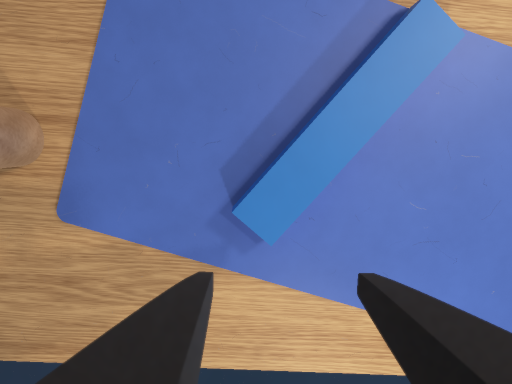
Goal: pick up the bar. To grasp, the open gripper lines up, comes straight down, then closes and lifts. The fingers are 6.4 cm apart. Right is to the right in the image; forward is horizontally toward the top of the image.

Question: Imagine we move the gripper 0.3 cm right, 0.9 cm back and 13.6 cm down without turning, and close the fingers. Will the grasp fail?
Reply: Yes

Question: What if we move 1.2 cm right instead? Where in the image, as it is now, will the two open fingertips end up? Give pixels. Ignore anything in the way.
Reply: [239, 282] and [382, 282]
